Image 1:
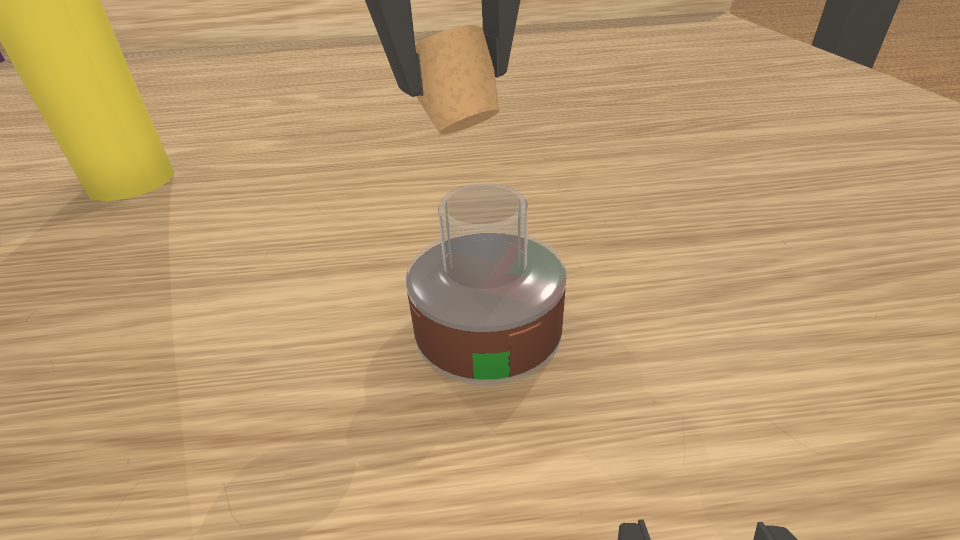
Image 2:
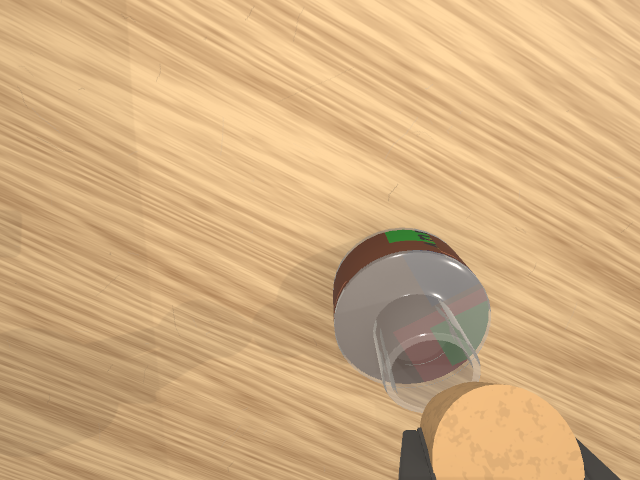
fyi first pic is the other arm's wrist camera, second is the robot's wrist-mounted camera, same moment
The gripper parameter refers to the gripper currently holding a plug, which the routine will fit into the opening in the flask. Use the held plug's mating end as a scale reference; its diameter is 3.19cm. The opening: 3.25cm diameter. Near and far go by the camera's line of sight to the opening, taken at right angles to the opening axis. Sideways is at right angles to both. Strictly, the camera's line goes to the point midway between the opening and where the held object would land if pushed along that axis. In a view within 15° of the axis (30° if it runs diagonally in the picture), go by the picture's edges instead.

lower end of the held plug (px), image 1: (469, 122)
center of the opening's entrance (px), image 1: (482, 203)
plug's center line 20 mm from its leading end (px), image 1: (451, 72)
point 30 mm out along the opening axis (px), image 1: (479, 136)
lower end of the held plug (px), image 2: (461, 432)
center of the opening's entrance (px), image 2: (431, 375)
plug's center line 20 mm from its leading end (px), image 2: (489, 451)
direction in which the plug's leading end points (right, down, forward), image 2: [0.02, 0.25, 0.97]
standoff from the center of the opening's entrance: 33.9 mm
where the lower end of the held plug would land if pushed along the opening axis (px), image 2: (432, 360)
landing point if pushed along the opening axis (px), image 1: (473, 197)

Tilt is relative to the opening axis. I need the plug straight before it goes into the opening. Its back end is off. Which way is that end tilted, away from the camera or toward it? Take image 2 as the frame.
Toward the camera.

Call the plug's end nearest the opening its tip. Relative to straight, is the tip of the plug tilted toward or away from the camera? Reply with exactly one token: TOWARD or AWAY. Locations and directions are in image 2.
AWAY

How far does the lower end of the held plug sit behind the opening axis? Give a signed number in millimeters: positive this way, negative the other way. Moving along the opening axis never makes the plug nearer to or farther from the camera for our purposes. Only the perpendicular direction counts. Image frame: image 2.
-6.4

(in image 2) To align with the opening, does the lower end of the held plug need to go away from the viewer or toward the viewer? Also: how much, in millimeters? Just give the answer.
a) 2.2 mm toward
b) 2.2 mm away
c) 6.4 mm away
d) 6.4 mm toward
c

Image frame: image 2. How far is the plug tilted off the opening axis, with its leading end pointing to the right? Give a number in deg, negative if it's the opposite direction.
-13

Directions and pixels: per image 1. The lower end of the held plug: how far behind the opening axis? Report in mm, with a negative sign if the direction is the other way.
5.7
